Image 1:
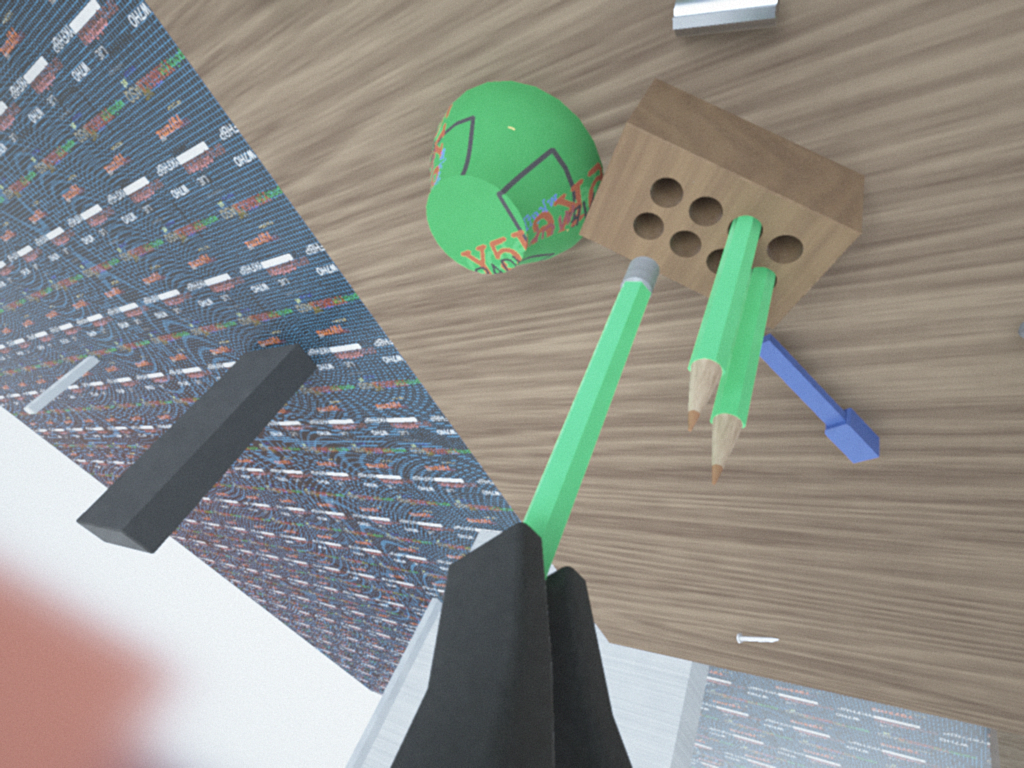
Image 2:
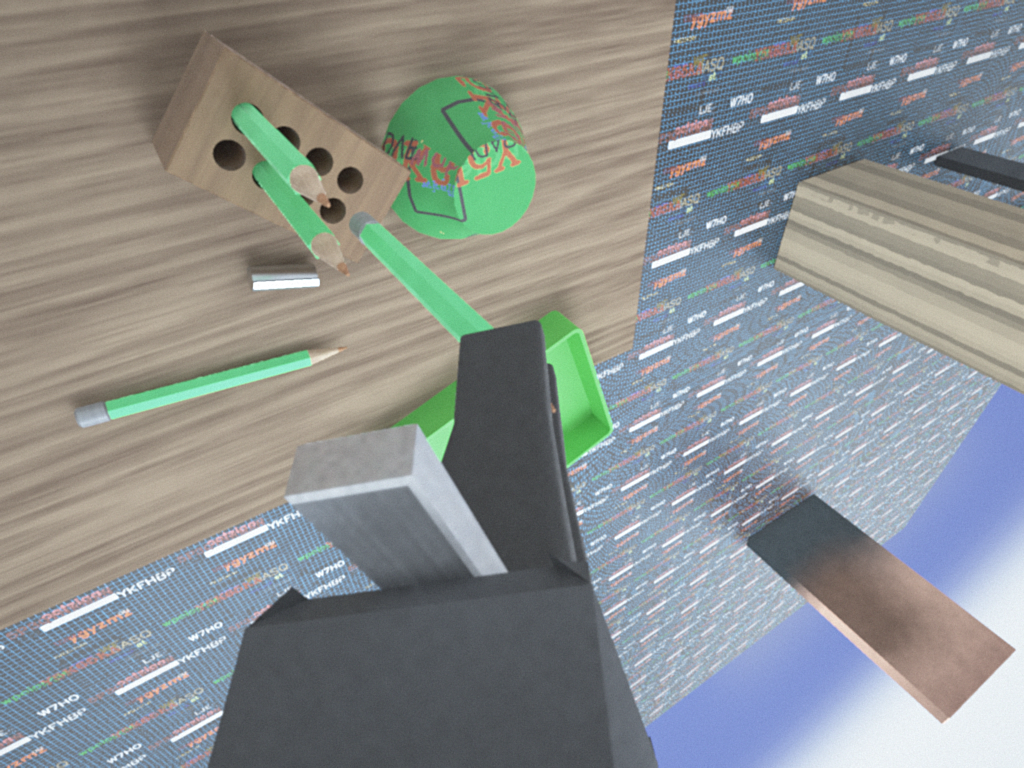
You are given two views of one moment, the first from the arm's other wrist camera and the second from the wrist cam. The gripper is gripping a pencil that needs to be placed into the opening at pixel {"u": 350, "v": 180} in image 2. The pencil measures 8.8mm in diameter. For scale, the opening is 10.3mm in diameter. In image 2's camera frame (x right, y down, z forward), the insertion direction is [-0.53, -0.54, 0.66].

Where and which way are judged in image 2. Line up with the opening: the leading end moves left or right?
Right
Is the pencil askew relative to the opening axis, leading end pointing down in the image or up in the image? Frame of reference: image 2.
Down
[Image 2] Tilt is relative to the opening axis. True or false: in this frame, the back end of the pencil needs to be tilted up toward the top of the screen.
False
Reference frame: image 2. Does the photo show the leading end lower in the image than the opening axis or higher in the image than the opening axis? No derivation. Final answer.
Lower
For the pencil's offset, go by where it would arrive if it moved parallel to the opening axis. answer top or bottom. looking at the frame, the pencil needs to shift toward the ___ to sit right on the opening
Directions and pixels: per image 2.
top
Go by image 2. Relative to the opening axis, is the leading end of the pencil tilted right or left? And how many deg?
0°
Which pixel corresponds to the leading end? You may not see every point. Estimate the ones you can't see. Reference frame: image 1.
(645, 267)
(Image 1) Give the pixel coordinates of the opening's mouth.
(648, 226)
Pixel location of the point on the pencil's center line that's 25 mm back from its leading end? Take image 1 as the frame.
(622, 324)
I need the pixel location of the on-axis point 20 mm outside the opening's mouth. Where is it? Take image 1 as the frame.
(632, 260)
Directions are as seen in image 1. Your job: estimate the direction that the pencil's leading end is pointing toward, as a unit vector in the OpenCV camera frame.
[0.37, -0.71, 0.59]
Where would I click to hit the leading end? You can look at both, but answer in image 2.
(360, 223)
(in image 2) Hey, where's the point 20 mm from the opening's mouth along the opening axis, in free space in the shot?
(369, 198)
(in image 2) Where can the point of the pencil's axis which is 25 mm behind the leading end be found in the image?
(387, 249)
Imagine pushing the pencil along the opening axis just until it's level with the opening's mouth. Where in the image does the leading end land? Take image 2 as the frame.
(331, 193)
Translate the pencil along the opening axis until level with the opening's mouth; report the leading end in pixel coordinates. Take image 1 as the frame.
(669, 212)
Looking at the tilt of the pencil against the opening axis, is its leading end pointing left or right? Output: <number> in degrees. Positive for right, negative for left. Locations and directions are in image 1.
-1
